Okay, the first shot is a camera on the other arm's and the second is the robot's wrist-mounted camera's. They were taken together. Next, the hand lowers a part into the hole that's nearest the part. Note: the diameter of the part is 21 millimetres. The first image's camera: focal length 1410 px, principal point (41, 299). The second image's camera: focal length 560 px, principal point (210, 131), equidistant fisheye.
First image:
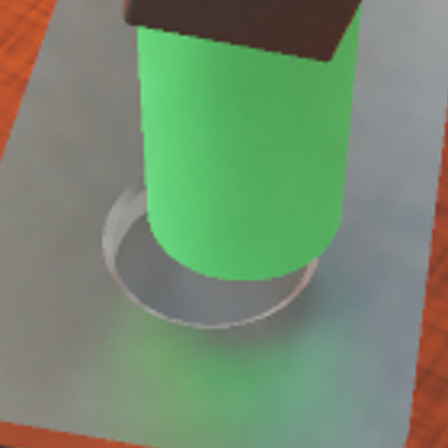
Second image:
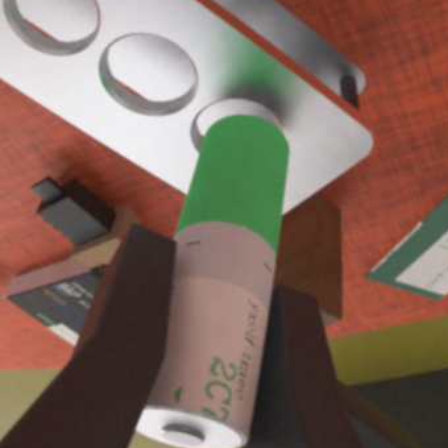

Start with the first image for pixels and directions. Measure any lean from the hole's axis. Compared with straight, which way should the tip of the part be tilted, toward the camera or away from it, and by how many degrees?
Away from the camera, 3°
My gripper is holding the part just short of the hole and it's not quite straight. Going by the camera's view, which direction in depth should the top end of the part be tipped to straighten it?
Toward the camera
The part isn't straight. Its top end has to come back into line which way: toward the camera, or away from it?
toward
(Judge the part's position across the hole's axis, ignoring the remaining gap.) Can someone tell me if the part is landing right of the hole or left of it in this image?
It's landing right of it.
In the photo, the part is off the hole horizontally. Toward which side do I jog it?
The left side
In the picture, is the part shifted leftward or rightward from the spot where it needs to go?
It's shifted rightward.
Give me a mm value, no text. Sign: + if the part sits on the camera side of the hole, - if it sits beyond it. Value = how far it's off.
0.9
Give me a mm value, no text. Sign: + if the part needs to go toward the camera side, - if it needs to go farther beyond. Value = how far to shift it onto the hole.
-0.9
